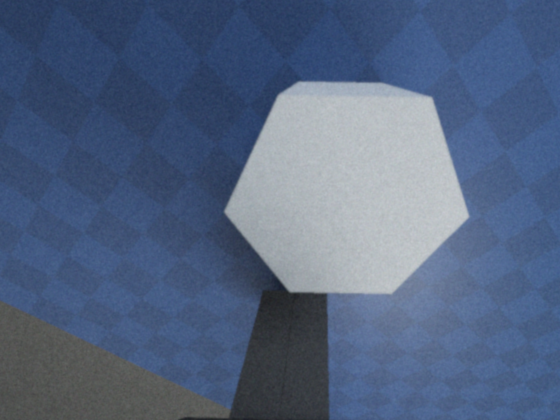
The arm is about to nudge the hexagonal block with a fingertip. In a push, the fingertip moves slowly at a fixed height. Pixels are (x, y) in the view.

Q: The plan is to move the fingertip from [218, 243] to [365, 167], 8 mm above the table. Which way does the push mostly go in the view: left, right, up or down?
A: right

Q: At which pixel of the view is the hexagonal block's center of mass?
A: [340, 177]

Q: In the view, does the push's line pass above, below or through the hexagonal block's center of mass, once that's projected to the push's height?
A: Below it

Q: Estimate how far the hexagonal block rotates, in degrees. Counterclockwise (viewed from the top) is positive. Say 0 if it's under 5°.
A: 35
